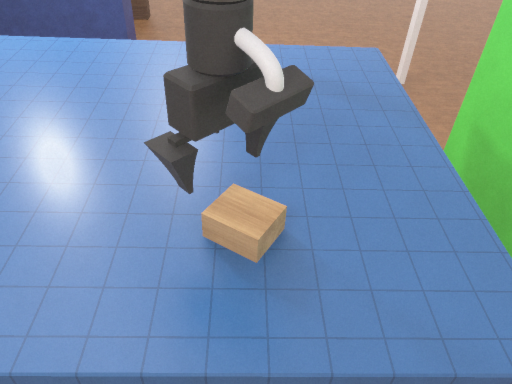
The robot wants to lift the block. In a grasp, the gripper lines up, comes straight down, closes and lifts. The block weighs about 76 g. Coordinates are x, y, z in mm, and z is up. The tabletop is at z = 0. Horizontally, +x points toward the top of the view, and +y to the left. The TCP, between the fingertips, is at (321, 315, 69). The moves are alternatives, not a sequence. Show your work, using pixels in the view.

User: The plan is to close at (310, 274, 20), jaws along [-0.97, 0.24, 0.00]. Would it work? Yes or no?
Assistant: Open fingertips: (250, 243) and (268, 191)
Their height above the table: 20 mm
Way in: a finger hits the block at (256, 238).
Answer: No

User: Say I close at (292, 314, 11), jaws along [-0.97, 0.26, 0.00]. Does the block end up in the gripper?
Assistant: Open fingertips: (207, 262) and (232, 207)
Their height above the table: 11 mm
Way in: a finger hits the block at (227, 191).
Answer: No
